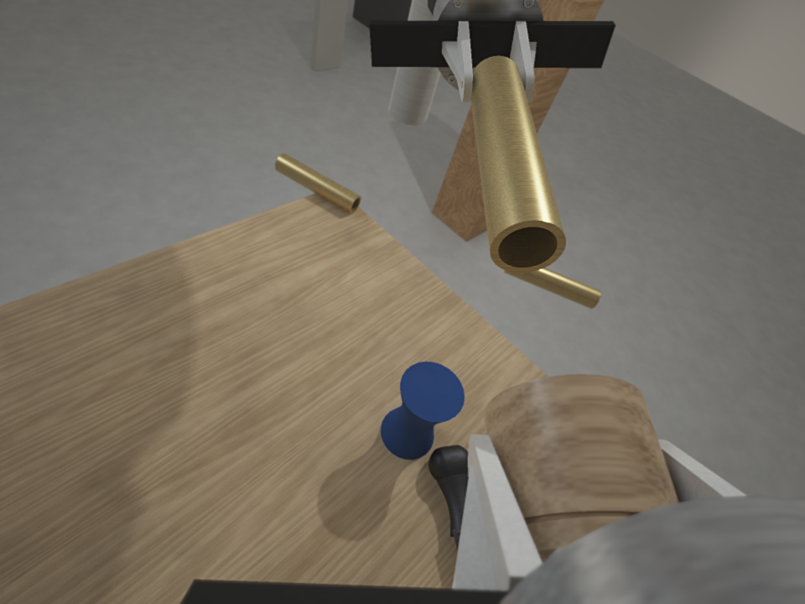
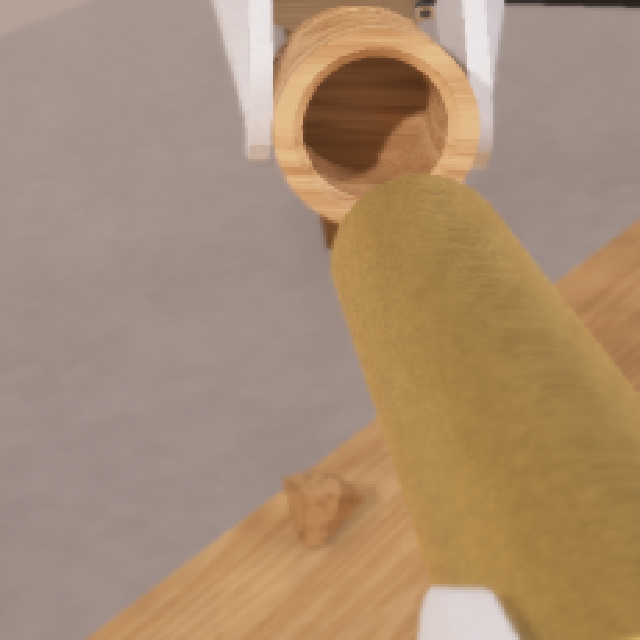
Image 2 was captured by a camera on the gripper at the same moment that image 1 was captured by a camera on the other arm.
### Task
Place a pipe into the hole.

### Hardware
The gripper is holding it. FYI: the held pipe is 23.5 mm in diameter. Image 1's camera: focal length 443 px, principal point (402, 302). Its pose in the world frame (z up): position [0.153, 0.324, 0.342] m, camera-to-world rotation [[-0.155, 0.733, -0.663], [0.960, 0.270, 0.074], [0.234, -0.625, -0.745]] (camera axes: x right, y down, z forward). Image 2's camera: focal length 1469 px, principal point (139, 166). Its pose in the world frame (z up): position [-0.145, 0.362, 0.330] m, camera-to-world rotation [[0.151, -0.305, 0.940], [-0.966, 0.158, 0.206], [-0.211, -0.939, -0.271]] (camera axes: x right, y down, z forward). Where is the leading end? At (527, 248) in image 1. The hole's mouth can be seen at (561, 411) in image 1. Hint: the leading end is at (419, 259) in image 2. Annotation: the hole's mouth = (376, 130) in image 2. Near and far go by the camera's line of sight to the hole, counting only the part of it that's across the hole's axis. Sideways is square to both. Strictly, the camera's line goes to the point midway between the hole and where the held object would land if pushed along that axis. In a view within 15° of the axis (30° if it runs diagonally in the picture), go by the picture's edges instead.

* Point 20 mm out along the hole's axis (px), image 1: (546, 338)
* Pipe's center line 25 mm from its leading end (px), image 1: (517, 197)
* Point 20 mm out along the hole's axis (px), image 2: (393, 158)
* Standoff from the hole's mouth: 57.3 mm
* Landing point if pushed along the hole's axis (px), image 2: (366, 158)
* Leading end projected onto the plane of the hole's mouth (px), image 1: (561, 419)

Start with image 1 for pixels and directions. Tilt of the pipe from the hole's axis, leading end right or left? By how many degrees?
0°

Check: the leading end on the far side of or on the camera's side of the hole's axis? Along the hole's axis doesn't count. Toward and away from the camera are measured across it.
Far side

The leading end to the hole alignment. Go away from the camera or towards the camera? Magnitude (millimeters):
5.1 mm towards

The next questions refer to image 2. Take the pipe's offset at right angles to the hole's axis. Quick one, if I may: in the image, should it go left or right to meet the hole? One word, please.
right

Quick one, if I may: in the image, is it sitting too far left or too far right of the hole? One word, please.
left
